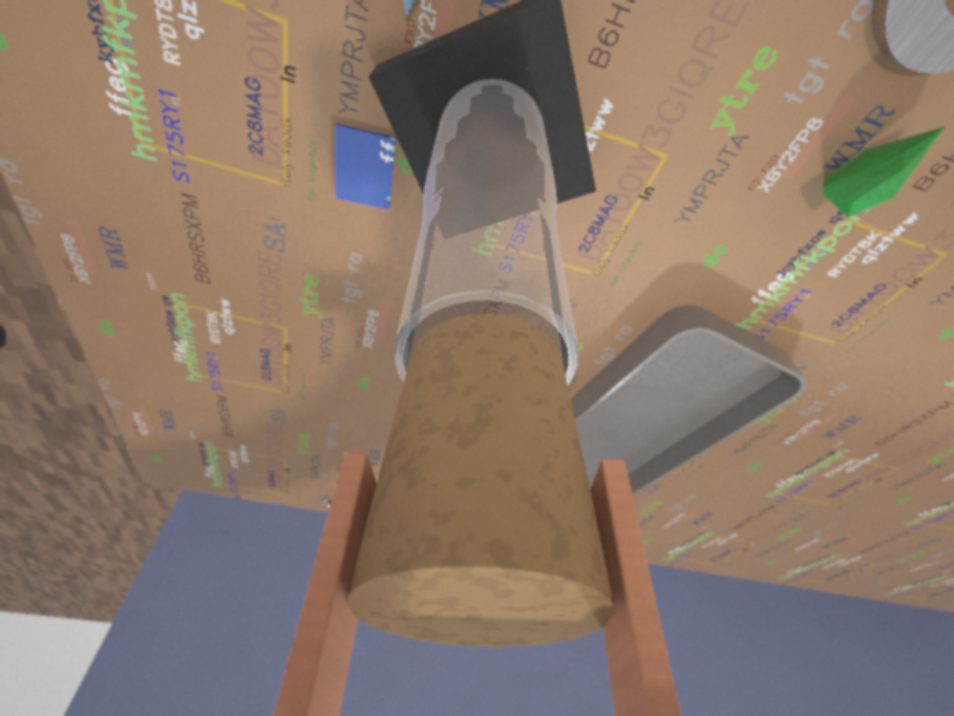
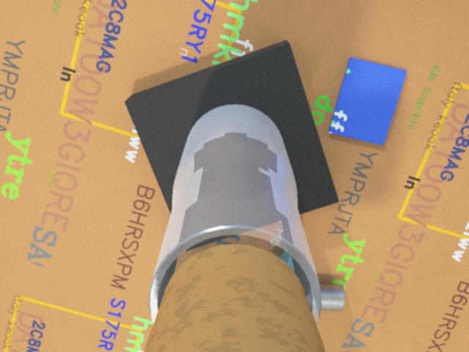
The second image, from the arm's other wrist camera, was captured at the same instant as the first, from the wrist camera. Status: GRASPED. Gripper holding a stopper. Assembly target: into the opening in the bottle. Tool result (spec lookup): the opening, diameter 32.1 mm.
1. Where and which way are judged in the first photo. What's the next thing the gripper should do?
It's lined up and straight, so guide it straight in.
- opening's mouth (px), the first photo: (485, 365)
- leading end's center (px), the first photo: (485, 371)
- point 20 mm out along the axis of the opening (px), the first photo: (483, 453)
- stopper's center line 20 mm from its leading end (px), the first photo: (483, 462)
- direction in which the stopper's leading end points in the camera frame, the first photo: [0.03, -0.72, 0.70]
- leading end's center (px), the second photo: (234, 310)
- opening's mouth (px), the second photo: (235, 306)
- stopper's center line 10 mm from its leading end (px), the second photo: (234, 338)
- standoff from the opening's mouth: 0.002 m
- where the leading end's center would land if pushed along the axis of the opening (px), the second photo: (234, 305)
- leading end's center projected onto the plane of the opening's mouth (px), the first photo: (486, 365)
